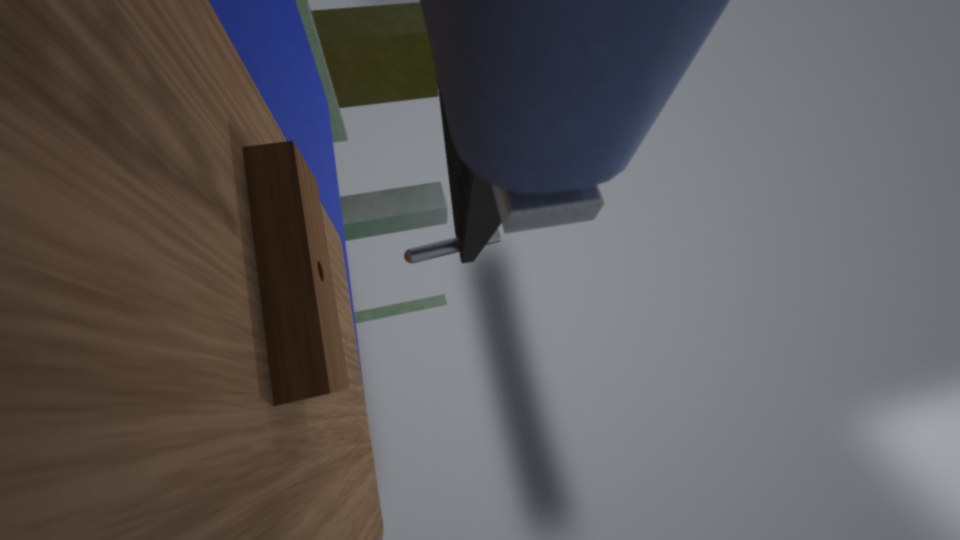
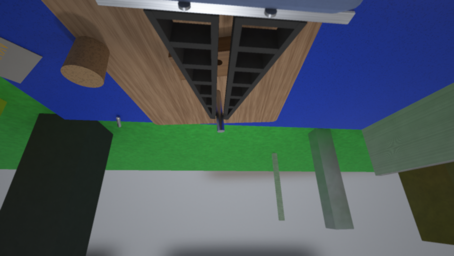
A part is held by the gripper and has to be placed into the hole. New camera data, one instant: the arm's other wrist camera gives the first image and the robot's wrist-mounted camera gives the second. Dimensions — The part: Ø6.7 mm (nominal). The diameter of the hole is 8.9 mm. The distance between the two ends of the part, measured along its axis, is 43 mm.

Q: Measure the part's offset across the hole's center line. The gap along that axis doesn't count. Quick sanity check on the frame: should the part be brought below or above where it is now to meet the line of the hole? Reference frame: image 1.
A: Above
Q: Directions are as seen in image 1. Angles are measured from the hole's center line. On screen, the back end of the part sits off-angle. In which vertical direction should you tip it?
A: Down
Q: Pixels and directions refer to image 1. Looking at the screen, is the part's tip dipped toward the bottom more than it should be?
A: Yes
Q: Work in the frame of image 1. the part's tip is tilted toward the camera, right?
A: yes
